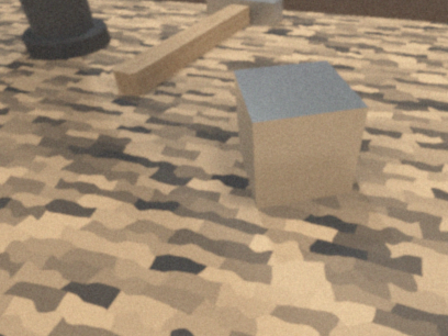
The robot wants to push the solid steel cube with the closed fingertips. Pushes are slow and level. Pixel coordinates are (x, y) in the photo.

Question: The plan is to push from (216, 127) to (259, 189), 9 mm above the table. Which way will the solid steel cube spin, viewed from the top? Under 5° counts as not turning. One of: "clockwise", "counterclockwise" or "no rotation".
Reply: counterclockwise

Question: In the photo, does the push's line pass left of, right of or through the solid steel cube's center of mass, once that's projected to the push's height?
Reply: Left of it

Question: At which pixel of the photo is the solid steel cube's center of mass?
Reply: (292, 131)

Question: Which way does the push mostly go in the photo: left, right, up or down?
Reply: down
